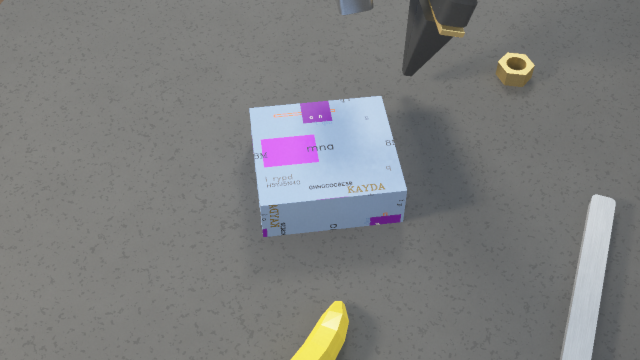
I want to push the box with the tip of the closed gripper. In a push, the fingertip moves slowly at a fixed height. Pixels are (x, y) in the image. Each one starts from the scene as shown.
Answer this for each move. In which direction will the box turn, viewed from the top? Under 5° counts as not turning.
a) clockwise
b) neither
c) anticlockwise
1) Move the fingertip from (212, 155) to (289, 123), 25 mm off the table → a
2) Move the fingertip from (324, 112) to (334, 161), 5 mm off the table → a
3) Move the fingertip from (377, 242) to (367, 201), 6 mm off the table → c
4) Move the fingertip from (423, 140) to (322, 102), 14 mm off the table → c
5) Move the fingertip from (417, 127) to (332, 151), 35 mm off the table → b
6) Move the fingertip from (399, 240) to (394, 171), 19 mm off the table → c
